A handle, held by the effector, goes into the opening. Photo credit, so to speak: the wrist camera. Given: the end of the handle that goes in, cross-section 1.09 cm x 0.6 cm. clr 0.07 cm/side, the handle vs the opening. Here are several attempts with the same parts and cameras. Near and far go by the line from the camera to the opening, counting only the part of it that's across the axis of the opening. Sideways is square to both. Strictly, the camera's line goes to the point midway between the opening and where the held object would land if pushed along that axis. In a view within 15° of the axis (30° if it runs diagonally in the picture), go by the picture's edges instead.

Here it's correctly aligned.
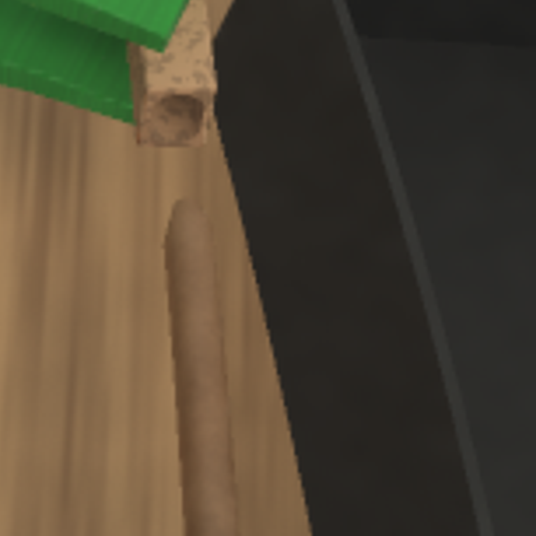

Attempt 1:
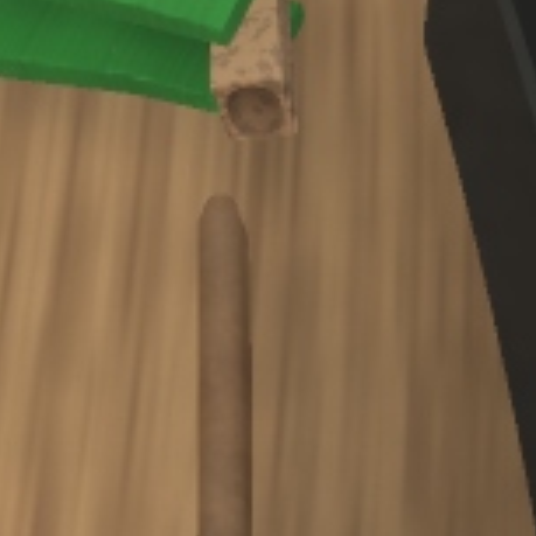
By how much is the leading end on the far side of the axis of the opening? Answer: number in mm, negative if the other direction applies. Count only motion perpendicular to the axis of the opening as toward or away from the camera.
1.7
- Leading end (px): (223, 206)

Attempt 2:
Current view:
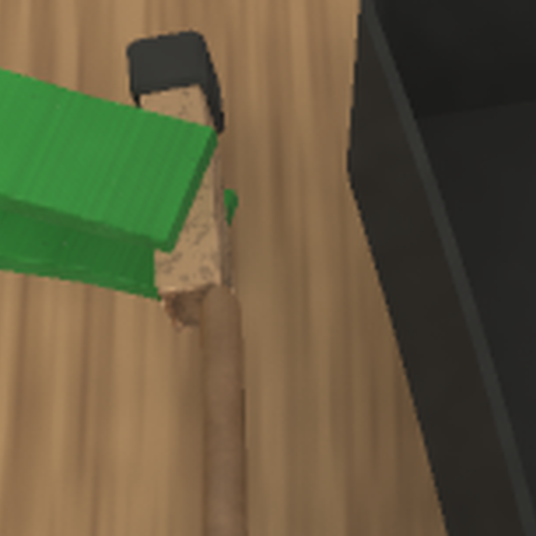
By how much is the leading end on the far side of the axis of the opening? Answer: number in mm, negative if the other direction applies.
-4.4
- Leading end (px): (220, 301)

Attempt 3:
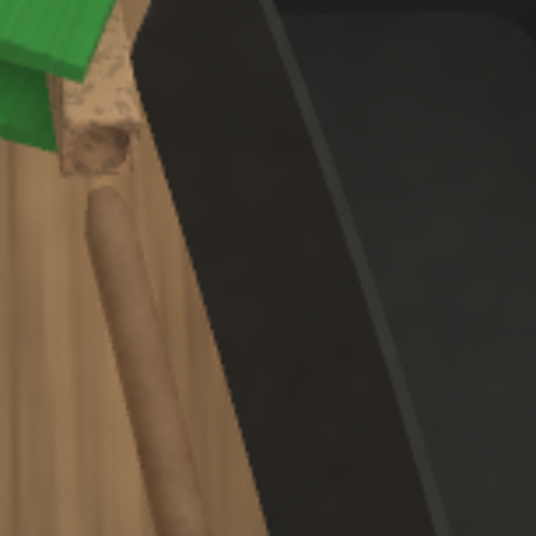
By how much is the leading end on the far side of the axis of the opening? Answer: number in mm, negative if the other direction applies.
-1.7
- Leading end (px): (100, 197)

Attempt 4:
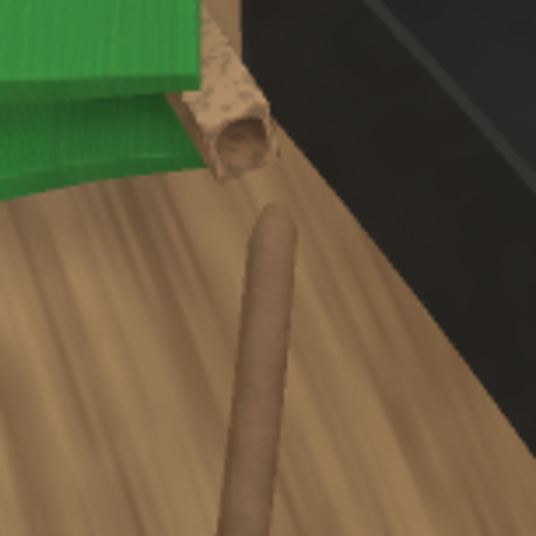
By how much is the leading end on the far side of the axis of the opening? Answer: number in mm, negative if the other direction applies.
1.4
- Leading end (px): (274, 214)
